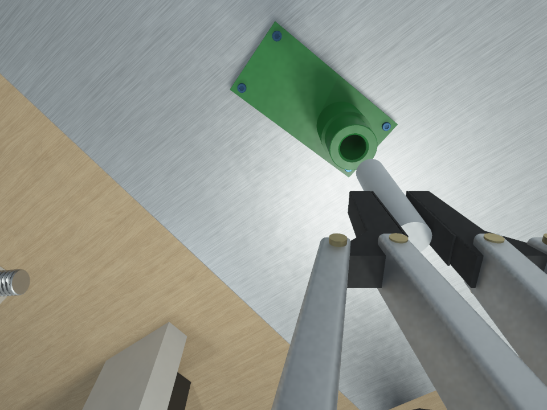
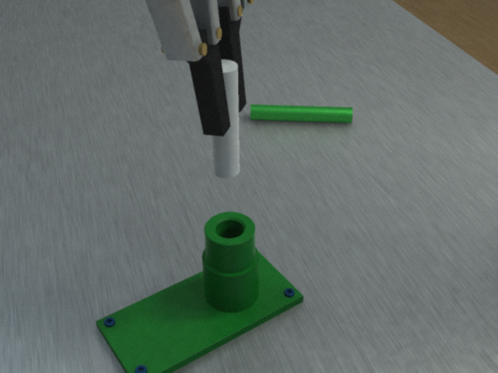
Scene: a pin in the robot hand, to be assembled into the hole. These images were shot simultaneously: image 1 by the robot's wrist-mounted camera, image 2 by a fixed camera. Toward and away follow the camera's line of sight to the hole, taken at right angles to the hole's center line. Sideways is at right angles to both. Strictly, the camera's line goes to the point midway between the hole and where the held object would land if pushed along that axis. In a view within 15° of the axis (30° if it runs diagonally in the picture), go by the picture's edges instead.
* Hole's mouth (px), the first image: (353, 148)
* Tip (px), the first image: (369, 171)
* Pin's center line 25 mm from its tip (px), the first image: (385, 197)
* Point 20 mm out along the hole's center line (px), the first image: (361, 161)
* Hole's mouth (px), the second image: (229, 227)
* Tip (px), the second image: (226, 170)
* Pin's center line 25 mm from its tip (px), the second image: (224, 124)
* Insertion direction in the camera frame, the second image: [0.01, 0.80, 0.60]
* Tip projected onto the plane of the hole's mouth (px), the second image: (228, 226)
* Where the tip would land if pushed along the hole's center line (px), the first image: (354, 146)
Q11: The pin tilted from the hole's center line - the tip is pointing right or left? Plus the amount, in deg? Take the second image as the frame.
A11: 0.0°
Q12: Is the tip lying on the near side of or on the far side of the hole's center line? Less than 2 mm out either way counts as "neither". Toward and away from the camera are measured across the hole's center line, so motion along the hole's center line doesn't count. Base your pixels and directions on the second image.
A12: neither
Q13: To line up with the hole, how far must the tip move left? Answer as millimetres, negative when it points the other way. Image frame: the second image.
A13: -0.7
